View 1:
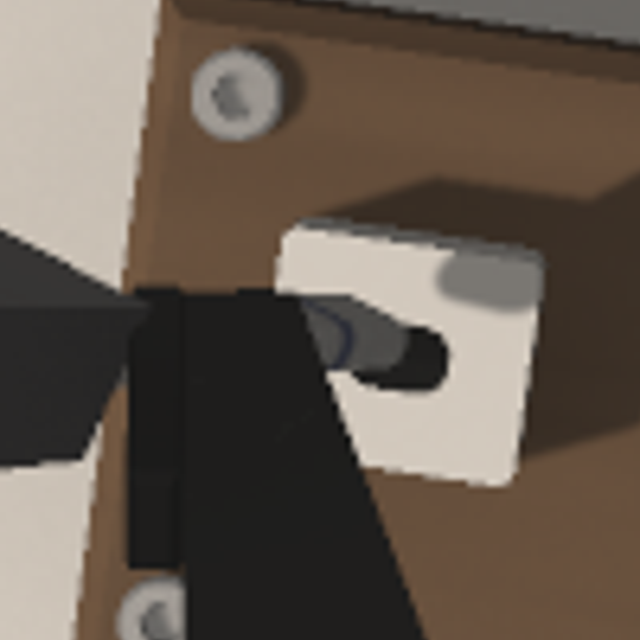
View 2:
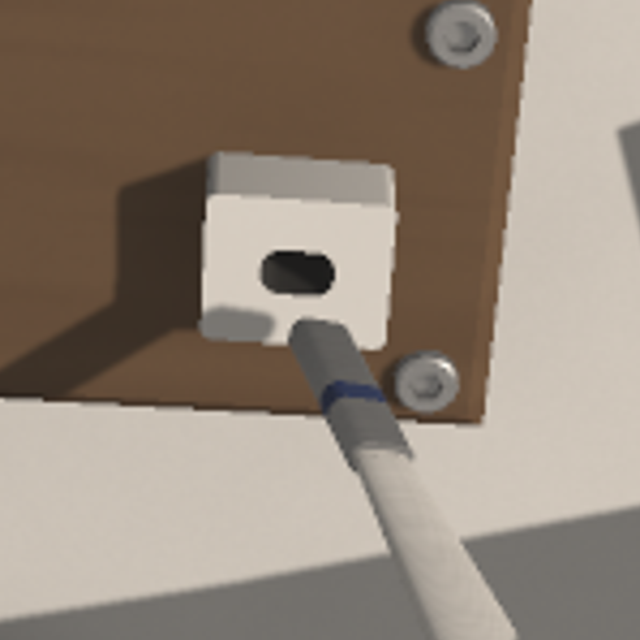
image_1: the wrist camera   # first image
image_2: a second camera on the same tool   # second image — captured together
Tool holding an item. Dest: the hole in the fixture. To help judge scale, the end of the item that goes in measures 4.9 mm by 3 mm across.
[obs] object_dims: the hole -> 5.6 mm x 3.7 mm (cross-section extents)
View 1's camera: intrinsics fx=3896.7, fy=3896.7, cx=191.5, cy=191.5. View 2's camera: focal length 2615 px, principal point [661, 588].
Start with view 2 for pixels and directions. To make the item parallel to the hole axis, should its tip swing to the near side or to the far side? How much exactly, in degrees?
5° to the far side

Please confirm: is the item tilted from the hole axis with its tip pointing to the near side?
Yes

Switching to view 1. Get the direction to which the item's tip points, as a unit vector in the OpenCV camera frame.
[0.37, 0.02, 0.93]

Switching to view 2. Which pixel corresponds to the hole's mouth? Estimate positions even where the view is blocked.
[297, 273]

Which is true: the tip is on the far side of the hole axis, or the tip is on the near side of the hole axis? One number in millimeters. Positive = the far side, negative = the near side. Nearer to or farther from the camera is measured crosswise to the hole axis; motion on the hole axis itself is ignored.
+2

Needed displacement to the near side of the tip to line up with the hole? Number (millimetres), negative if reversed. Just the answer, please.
+2

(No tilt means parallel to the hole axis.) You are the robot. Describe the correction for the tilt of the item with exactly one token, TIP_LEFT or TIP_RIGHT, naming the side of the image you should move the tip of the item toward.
TIP_RIGHT

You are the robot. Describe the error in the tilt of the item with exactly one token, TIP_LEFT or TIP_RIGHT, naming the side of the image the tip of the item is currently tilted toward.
TIP_LEFT

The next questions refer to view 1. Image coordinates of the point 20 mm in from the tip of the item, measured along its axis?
[235, 335]

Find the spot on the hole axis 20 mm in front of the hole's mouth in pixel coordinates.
[374, 405]

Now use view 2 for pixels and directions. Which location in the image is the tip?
[317, 335]

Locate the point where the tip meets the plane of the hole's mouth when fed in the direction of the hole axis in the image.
[317, 296]

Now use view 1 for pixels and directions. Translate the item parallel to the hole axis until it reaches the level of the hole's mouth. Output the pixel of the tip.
[373, 318]

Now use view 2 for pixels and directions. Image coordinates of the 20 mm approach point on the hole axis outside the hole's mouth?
[298, 405]

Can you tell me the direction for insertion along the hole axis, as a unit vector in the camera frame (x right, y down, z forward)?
[-0.12, -0.57, 0.81]

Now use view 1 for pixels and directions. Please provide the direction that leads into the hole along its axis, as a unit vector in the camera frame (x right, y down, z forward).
[0.11, -0.08, 0.99]

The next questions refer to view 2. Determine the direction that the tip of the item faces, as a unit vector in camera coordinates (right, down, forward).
[-0.37, -0.61, 0.70]

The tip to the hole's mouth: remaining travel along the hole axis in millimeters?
6 mm

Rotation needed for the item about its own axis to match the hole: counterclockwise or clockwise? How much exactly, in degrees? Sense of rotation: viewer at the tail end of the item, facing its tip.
16° counterclockwise

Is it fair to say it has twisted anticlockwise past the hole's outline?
No

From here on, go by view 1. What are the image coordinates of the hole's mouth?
[397, 357]

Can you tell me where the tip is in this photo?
[366, 331]

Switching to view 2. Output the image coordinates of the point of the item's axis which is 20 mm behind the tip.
[395, 487]
